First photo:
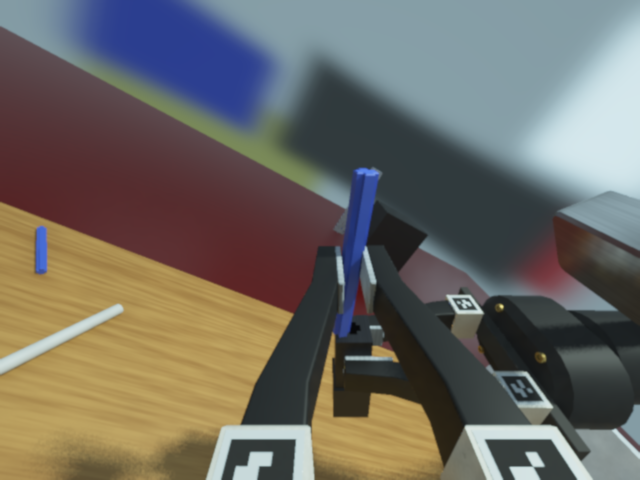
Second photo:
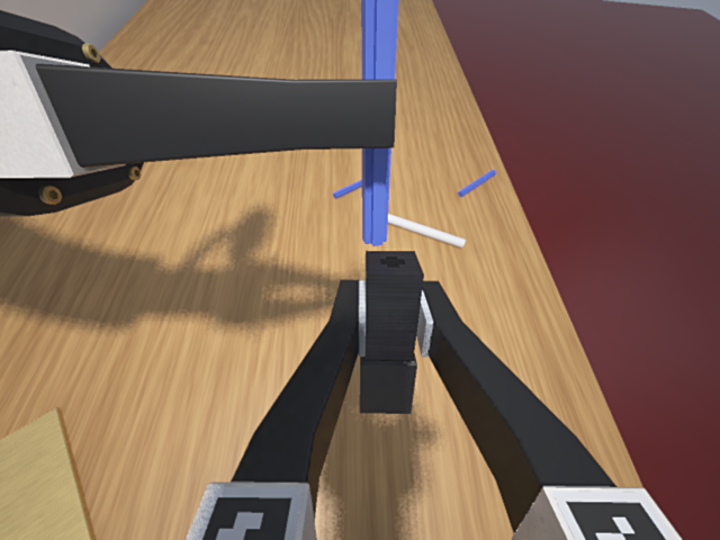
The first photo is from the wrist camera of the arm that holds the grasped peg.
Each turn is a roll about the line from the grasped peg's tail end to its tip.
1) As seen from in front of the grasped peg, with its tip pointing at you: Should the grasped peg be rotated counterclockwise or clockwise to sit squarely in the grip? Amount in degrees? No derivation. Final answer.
counterclockwise, 15 deg

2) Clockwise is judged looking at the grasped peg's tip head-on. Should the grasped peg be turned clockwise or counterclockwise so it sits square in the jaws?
counterclockwise

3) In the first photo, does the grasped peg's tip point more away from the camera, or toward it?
away

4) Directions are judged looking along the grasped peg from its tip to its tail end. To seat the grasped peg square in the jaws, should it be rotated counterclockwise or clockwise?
counterclockwise

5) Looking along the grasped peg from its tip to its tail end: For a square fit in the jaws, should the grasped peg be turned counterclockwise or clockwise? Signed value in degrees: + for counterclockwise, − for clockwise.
15
